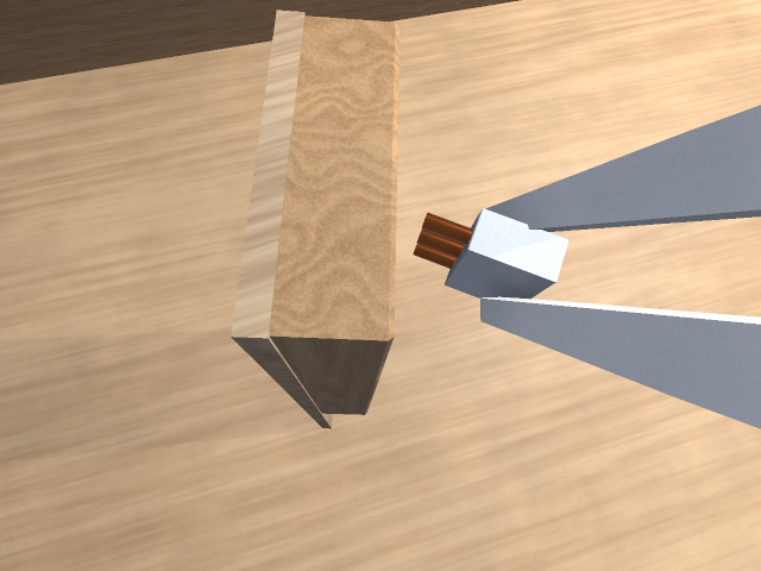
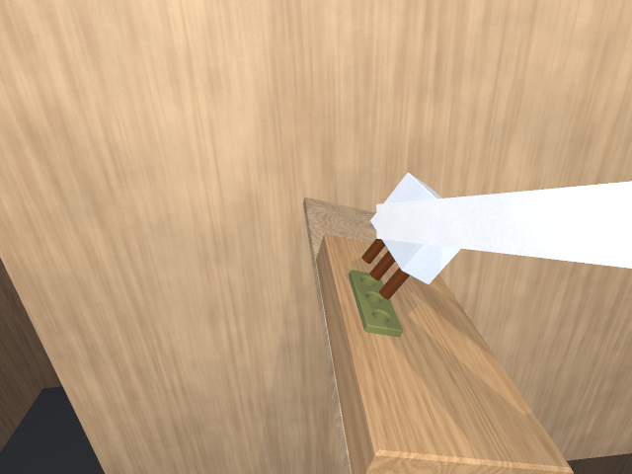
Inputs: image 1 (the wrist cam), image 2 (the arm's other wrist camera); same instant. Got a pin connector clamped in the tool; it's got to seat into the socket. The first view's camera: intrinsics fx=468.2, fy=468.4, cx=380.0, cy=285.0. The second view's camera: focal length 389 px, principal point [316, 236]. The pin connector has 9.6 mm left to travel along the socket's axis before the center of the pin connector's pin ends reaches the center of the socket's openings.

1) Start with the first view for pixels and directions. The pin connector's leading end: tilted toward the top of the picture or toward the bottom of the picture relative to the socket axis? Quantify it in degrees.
up, 18 degrees

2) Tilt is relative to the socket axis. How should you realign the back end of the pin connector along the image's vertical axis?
Tilt it up
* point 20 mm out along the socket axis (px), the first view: [452, 246]

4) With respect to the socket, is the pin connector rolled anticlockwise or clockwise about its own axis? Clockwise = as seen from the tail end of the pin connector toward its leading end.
anticlockwise
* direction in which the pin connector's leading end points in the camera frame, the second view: [-0.56, 0.76, 0.32]

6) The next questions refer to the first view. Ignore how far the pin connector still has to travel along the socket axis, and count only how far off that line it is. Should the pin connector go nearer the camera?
Yes
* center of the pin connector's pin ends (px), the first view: [419, 235]
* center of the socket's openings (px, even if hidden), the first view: [388, 243]

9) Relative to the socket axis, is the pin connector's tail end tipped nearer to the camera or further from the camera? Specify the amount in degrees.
nearer, 8 degrees
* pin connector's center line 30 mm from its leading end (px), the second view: [423, 217]
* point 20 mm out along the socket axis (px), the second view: [391, 255]
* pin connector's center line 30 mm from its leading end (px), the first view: [510, 269]
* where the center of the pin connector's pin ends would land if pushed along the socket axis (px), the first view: [389, 233]
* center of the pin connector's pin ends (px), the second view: [374, 276]
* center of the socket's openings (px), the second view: [374, 296]
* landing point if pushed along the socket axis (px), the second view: [367, 295]
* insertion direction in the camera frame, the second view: [-0.26, 0.87, 0.42]
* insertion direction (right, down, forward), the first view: [-1.00, -0.05, -0.05]

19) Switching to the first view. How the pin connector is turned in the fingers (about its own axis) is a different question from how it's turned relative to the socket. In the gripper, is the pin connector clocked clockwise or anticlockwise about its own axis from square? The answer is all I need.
clockwise

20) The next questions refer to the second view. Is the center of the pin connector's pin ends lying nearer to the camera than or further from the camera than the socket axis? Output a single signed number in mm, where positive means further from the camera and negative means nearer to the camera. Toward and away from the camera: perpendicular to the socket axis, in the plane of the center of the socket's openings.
-1.5

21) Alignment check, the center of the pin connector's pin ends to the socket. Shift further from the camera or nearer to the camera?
further
